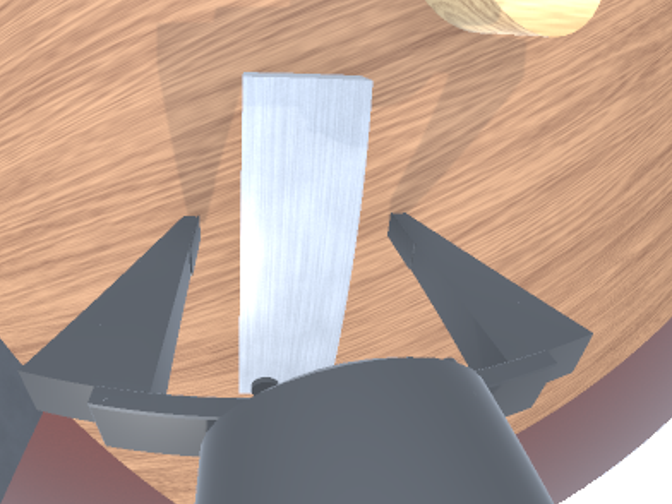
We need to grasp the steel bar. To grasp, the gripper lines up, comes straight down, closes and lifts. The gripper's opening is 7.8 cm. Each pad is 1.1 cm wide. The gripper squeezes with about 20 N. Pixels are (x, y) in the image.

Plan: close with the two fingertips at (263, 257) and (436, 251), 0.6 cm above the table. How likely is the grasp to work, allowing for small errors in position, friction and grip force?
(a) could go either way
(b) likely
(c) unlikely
c
